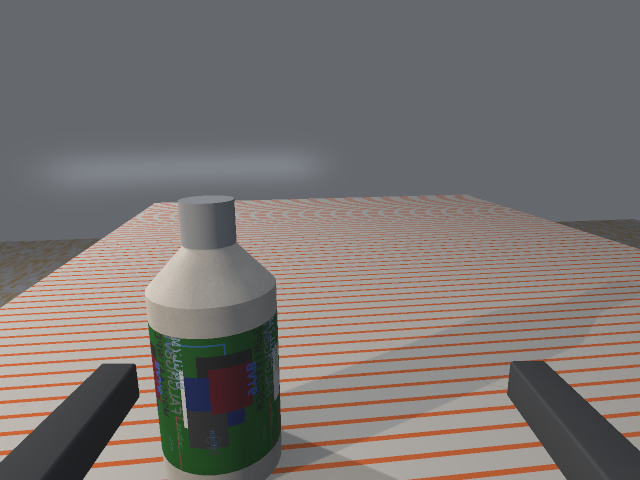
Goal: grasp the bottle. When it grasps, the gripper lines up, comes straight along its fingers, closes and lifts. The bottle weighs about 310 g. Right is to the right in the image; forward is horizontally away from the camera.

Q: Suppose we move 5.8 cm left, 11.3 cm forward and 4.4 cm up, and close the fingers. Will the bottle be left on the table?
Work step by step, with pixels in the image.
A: Open fingertips: (103, 177) and (306, 175)
Their height above the table: 16.4 cm
Way in: clear.
Between the pads: nothing. They close 0.6 cm to the side of it.
Answer: Yes

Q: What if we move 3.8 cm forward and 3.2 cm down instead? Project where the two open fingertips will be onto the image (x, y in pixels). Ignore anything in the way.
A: (188, 400) and (457, 399)
